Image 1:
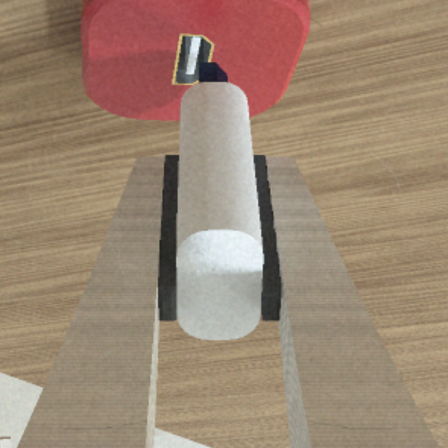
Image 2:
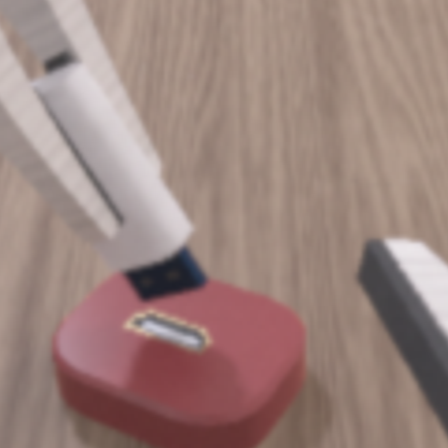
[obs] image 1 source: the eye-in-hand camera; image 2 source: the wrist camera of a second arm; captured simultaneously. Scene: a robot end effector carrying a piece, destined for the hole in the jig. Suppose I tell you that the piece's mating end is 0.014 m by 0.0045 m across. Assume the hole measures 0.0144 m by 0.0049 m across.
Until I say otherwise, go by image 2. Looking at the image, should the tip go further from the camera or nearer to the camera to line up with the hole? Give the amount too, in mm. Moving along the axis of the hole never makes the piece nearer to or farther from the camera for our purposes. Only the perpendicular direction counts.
Nearer, 2.5 mm
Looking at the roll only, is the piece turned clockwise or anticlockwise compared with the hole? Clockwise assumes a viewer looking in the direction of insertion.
Anticlockwise
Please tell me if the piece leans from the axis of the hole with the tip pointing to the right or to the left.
Right
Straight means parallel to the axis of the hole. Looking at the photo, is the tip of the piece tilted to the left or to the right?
To the right.
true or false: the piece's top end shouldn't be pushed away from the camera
true
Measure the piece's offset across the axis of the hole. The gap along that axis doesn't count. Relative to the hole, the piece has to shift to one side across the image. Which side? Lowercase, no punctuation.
left
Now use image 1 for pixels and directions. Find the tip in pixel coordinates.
(212, 100)
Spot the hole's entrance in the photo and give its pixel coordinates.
(193, 60)
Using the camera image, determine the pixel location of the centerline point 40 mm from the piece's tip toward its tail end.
(218, 260)
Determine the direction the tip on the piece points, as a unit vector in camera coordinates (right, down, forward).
[0.00, -0.53, 0.85]
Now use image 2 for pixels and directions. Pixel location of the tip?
(177, 289)
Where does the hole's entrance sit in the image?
(170, 329)
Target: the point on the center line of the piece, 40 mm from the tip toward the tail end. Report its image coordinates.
(55, 109)
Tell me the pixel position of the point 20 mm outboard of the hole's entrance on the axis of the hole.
(165, 242)
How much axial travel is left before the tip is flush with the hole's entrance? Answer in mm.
7.4 mm
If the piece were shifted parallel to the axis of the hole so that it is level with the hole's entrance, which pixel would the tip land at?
(178, 320)
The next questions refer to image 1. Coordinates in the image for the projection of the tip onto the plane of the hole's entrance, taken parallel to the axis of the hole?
(211, 61)
